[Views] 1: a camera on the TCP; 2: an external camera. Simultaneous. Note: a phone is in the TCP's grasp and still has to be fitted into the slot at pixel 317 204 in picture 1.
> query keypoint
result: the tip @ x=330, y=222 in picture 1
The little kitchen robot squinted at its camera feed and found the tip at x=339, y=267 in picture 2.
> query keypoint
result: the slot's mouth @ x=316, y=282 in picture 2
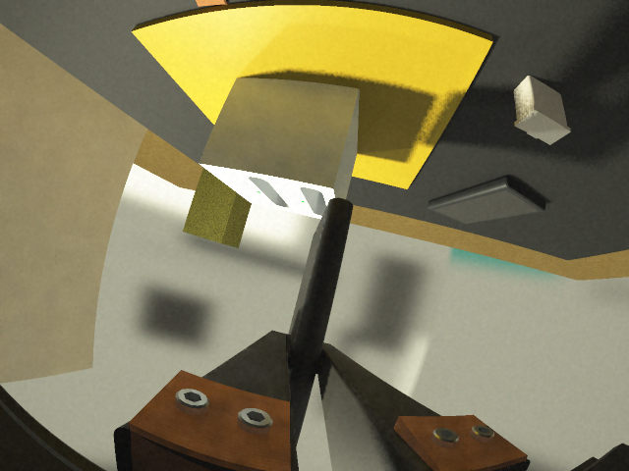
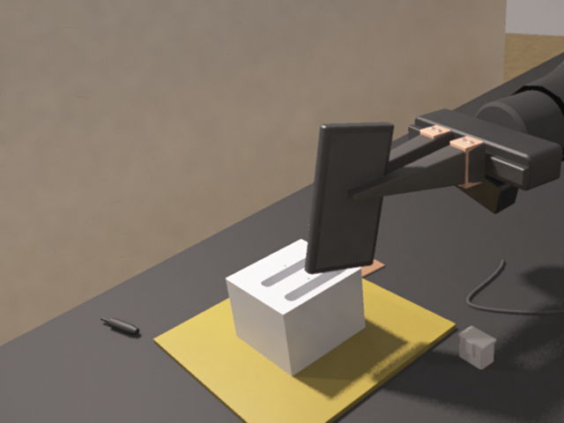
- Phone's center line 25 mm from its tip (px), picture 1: x=319, y=269
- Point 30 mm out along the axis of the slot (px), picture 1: x=303, y=254
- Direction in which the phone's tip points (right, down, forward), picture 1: [0.23, -0.91, 0.33]
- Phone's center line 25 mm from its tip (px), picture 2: x=343, y=237
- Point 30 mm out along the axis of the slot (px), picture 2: x=312, y=248
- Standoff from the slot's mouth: 11 mm
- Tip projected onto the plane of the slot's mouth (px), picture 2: x=340, y=280
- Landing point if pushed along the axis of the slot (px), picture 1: x=335, y=202

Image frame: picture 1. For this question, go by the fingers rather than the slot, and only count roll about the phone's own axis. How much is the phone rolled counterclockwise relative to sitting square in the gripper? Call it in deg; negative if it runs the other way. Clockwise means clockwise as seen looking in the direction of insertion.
0

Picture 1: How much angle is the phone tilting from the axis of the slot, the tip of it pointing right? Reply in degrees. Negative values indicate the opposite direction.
-1

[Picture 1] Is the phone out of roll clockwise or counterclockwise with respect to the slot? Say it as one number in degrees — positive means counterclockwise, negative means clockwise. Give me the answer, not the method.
-13

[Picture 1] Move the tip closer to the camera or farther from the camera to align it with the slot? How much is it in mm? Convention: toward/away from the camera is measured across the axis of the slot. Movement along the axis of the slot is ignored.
16 mm farther

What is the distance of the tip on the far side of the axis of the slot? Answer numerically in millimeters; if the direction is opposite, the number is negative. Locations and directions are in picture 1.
-16

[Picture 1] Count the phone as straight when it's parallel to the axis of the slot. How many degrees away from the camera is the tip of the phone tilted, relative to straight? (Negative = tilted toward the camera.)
13°

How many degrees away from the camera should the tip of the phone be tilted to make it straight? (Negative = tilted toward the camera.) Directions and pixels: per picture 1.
-13°

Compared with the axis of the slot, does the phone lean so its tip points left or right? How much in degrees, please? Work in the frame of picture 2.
11 degrees left

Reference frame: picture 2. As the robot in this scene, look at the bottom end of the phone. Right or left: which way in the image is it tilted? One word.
left
